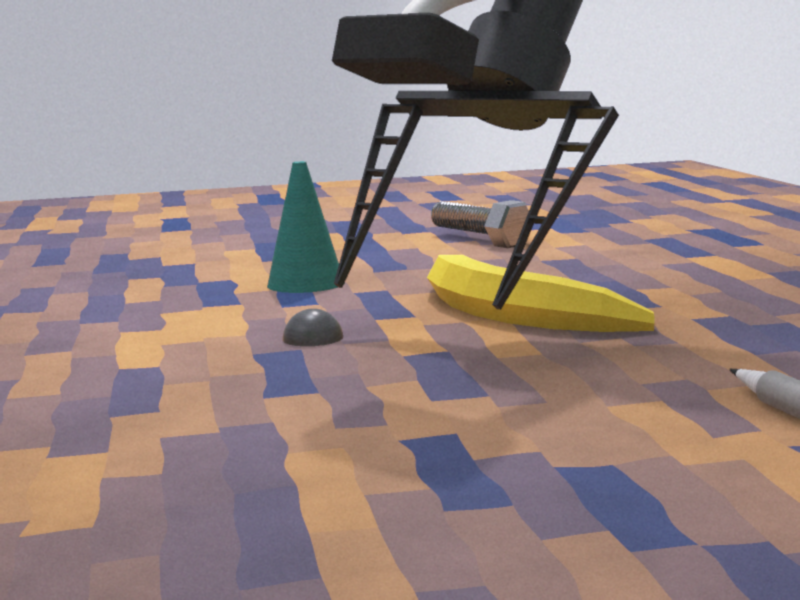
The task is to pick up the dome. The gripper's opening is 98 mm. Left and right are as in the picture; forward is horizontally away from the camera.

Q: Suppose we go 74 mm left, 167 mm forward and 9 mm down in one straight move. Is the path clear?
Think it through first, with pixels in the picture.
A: Path of the gripper's tip: (413, 296) to (293, 257)
Height above the table: 26 mm to 16 mm
After 94 mm, a finger hits the plastic cone at (309, 180).
Answer: No
